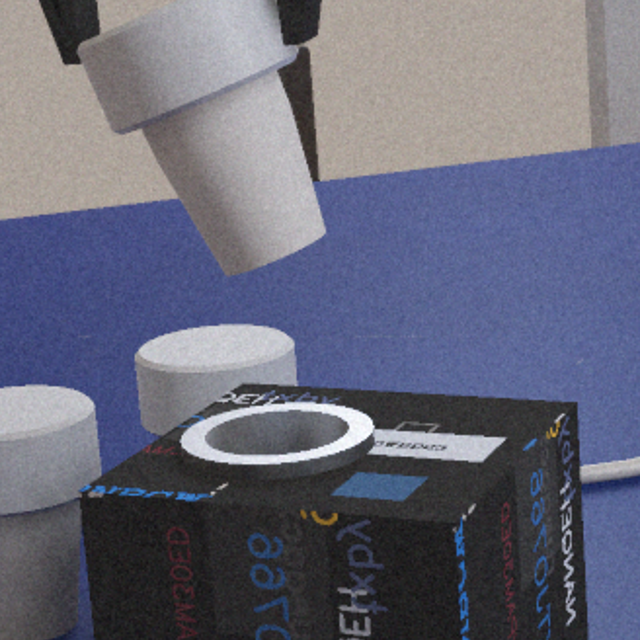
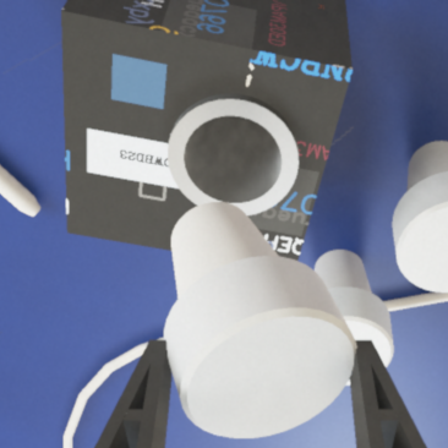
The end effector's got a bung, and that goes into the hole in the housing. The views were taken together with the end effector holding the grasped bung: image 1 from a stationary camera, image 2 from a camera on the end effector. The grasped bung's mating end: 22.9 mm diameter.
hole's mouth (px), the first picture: [277, 432]
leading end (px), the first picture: [275, 253]
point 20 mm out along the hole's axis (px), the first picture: [267, 314]
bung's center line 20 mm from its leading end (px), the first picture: [225, 138]
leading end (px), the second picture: [211, 237]
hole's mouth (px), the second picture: [232, 161]
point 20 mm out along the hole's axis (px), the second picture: [226, 210]
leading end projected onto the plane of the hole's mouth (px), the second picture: [223, 160]
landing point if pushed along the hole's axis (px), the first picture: [290, 432]
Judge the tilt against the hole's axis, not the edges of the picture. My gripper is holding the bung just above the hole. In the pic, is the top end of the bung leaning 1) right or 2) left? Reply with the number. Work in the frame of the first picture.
2
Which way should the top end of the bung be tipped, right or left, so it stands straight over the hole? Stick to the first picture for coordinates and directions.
It should be tipped right.
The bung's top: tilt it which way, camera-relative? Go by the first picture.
Toward the camera.
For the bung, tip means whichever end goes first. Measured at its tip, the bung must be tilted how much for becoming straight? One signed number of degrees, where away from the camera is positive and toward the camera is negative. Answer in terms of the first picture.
+5°
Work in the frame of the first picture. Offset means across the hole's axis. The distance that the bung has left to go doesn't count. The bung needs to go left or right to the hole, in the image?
Left
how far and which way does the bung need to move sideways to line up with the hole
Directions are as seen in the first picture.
2.2 mm left
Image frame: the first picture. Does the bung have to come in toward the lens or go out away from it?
out
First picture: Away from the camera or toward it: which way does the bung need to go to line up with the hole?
away
